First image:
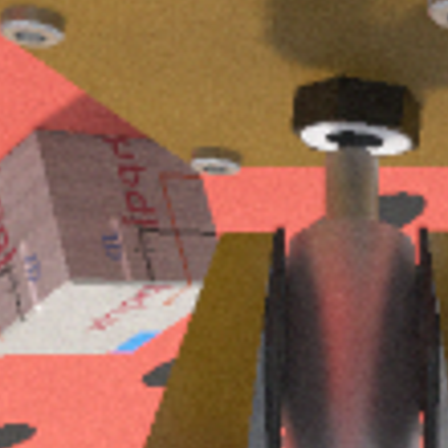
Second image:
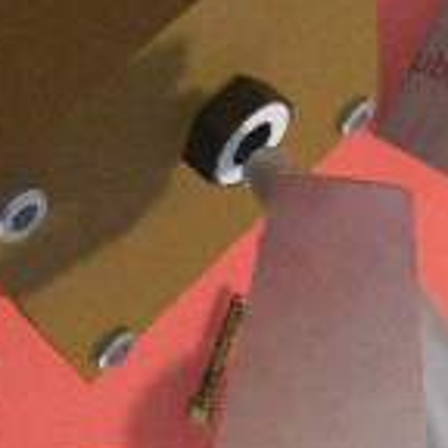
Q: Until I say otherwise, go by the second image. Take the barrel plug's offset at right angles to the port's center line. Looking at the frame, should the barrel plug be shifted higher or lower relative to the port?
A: Higher
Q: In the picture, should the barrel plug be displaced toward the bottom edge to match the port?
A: No
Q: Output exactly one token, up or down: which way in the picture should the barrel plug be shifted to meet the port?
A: up
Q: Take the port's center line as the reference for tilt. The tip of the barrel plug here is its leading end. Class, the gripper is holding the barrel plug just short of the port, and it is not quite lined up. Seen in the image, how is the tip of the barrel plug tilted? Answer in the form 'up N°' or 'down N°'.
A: up 12°
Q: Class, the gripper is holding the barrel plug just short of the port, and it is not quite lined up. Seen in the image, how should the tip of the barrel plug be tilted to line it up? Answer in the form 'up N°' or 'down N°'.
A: down 12°
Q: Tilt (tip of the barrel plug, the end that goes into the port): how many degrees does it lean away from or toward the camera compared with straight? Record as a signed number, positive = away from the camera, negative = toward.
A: 14°
